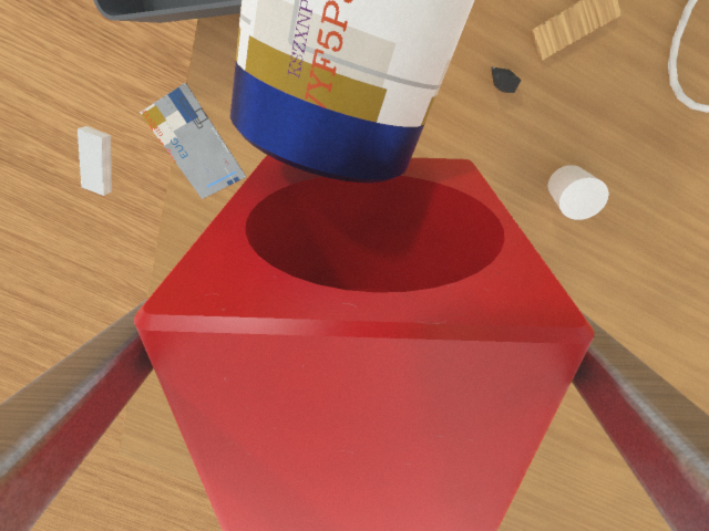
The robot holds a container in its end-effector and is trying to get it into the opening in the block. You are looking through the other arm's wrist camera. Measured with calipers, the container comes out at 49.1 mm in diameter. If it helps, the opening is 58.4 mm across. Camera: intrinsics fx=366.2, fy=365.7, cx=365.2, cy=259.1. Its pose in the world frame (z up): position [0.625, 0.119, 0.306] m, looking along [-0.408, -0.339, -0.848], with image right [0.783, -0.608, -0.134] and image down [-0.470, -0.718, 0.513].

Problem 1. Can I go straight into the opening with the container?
Not yet. Swing the container's tail end 16.2° left and 2.6° farther from the camera, pivoting on its leading end. Shift the container 13.3 mm right and 26.3 mm closer to the camera. Then guide it straight in.
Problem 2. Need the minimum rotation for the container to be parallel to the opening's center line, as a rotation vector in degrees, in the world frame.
[0, -1, 16]
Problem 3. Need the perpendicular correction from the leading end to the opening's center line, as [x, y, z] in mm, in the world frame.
[13.4, -11.7, 23.5]
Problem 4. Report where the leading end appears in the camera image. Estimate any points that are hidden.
[322, 143]
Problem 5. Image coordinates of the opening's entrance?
[374, 215]
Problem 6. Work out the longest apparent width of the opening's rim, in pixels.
258
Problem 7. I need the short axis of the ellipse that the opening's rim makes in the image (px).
118
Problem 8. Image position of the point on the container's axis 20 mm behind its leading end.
[341, 67]
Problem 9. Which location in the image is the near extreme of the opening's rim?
[386, 292]
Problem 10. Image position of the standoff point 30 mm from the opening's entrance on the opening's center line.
[380, 73]
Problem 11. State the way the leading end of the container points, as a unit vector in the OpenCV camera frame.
[-0.30, 0.78, 0.54]
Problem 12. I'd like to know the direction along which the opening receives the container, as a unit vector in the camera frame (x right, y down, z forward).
[-0.03, 0.84, 0.54]
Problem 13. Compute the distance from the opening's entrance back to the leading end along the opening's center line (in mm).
9.4
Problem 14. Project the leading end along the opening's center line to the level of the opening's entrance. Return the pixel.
[323, 176]
